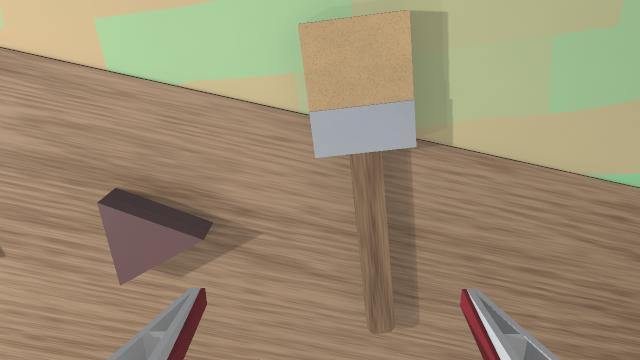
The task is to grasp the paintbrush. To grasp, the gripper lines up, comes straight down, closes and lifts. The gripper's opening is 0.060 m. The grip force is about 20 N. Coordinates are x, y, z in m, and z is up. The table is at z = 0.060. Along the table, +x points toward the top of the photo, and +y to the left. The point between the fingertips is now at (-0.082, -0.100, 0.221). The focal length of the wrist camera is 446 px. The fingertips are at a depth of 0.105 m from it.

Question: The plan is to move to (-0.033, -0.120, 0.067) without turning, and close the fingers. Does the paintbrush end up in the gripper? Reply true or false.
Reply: false

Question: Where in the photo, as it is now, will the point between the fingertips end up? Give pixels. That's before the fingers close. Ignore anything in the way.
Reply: (370, 41)
